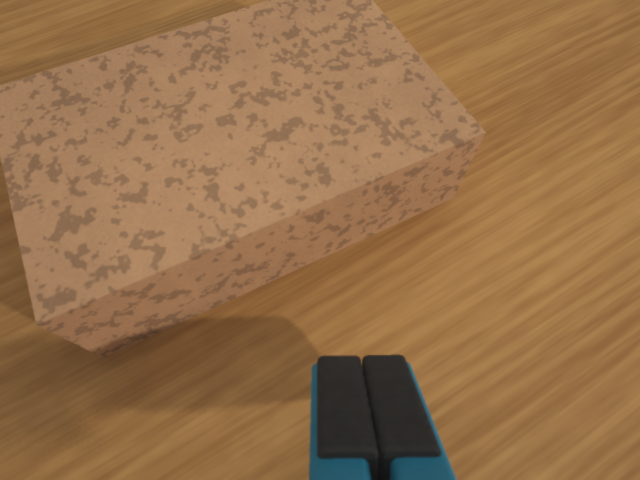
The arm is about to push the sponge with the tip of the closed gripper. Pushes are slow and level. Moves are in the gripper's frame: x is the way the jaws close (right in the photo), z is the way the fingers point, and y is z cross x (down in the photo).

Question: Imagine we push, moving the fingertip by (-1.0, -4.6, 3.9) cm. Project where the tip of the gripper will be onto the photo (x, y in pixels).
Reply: (312, 154)

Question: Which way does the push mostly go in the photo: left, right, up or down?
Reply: up

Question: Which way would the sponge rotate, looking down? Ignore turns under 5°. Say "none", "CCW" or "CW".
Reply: CCW
